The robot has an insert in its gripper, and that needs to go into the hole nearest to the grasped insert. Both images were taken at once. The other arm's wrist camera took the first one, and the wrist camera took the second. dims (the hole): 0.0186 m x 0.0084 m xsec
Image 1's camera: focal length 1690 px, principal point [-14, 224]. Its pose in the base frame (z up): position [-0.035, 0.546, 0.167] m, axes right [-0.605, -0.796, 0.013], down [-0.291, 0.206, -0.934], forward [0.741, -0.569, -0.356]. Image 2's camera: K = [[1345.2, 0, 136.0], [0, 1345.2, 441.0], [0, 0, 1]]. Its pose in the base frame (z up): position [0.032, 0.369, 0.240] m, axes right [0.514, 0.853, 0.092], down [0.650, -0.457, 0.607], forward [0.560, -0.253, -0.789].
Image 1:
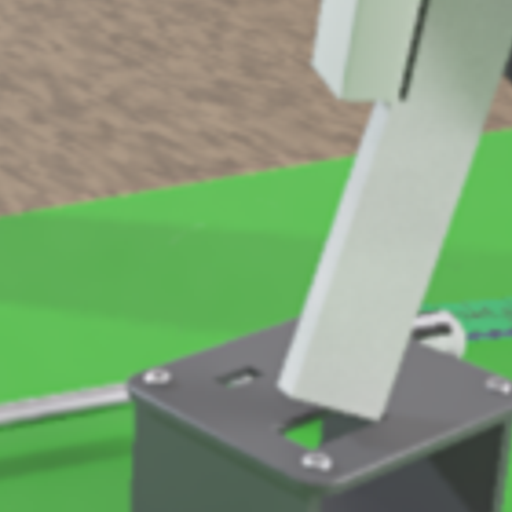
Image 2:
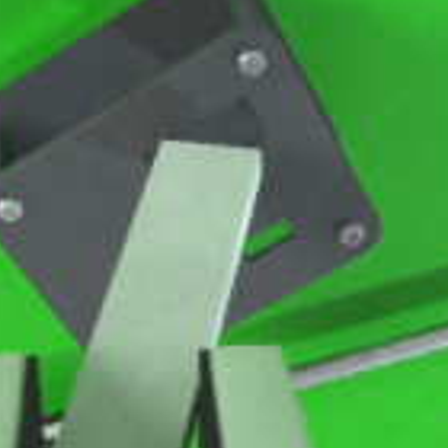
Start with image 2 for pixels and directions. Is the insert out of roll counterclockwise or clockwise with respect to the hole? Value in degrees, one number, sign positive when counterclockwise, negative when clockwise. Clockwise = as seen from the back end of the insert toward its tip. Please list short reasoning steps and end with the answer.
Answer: Across its tip, its midline runs from [162, 155] to [260, 165]
Matched to the hole, that would run from [169, 176] to [254, 143]
So it's rolled about 30° clockwise
Answer: -30

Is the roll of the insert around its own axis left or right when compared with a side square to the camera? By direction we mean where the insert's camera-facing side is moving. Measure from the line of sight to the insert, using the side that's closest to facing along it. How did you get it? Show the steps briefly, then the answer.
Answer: Across its tip, its midline runs from [162, 155] to [260, 165]
Square to the camera, that would run from [163, 145] to [258, 175]
So it's rolled about 14° left
Answer: left

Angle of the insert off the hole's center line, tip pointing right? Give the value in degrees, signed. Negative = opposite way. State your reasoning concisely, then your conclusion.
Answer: Tip at [211, 160]
50 mm back along its center line: [146, 371]
If it were straight, that would be at [261, 324]
The difference has a component of 125.7 px left
At about 7.31 px/mm, that's 125.7 / 7.31 = 17.2 mm
Its back end leans asin(17.2 / 50) = 20° that way, so its tip points right
Answer: 20

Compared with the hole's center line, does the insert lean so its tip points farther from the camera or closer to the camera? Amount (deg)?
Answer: closer, 5 degrees
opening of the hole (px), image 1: [330, 422]
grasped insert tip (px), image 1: [328, 402]
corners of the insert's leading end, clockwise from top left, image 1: [278, 385], [365, 409], [379, 419], [290, 396]
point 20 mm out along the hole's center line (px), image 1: [340, 312]
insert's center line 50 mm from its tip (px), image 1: [428, 118]
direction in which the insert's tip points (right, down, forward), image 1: [-0.30, 0.94, 0.14]
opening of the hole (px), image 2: [207, 146]
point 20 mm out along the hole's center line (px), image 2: [224, 203]
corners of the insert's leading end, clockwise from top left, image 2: [162, 139], [261, 149], [259, 180], [162, 170]
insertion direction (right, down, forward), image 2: [-0.09, -0.61, 0.79]
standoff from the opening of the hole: 3.2 mm
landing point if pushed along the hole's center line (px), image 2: [208, 151]
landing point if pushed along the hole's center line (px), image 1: [327, 419]

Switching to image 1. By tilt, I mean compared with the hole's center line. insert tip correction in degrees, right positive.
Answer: 13

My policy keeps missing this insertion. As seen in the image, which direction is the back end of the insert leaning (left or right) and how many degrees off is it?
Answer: Right, 13 degrees
